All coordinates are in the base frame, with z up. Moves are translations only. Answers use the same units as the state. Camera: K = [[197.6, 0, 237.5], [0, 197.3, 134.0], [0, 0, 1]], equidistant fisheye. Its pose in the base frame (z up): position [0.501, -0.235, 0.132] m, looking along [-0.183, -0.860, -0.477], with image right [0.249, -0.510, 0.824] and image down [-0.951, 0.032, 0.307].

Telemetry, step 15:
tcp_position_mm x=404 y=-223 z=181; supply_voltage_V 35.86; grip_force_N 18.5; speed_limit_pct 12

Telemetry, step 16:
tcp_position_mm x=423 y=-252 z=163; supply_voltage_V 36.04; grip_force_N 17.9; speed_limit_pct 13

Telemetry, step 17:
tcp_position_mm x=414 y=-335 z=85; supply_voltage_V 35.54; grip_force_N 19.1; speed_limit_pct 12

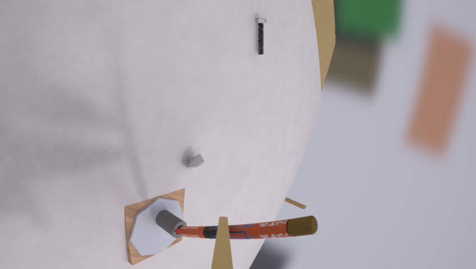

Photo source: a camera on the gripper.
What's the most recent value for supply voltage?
35.54 V
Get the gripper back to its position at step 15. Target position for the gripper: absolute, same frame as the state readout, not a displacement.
x=404 y=-223 z=181
